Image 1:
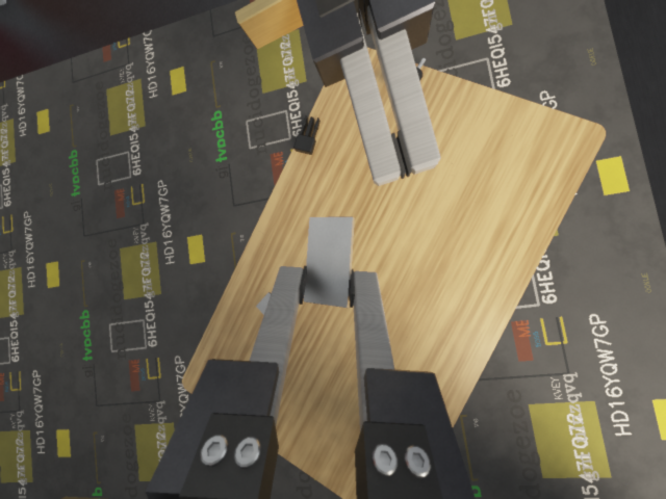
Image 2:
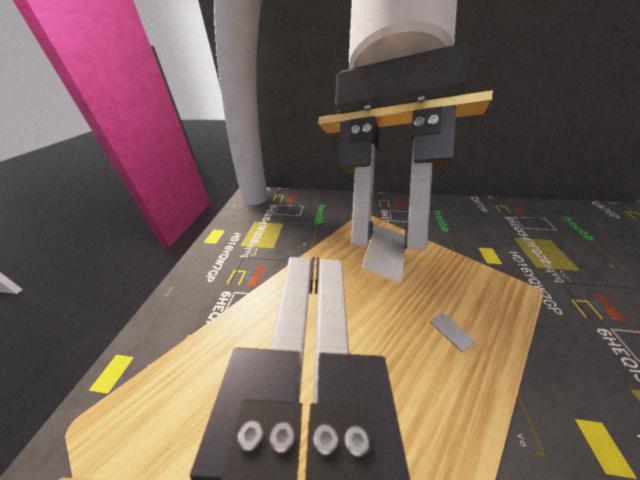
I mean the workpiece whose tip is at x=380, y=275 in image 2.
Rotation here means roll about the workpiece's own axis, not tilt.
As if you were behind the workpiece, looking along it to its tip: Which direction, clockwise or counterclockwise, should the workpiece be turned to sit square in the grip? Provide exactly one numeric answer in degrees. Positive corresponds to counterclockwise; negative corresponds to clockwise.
-23
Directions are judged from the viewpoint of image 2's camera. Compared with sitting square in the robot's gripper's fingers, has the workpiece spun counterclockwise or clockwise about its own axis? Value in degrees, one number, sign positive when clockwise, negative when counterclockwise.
23
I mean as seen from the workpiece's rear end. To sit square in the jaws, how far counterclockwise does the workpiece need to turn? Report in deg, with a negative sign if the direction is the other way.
-23
